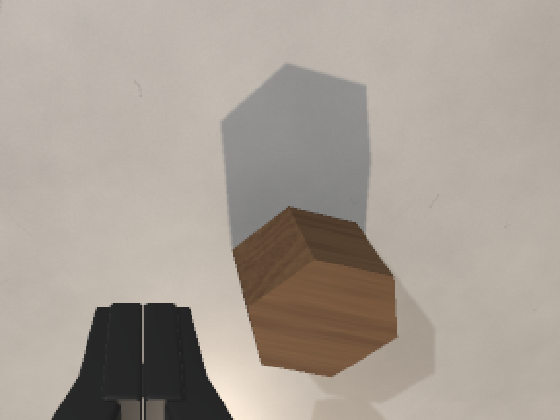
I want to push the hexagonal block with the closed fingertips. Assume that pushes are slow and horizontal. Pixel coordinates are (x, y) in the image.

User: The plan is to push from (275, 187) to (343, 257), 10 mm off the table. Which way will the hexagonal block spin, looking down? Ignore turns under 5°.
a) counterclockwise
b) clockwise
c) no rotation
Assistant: b
